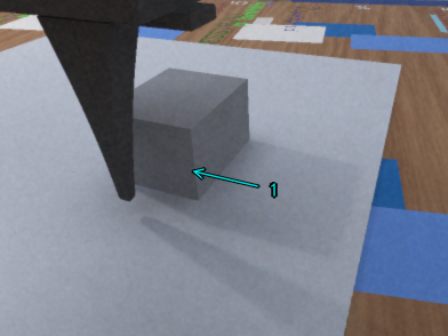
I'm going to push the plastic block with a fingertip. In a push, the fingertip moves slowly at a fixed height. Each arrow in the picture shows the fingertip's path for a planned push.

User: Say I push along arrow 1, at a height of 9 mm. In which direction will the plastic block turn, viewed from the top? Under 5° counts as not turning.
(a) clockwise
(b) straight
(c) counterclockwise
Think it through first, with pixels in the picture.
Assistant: The push goes from [258, 186] to [194, 171].
In the picture, it goes mostly left.
The center of mass is at [182, 126]. Projected to the push's height, it's at [184, 145].
The push's line passes below the center of mass.
Pushing left, below the center of mass, turns it clockwise.
Answer: a
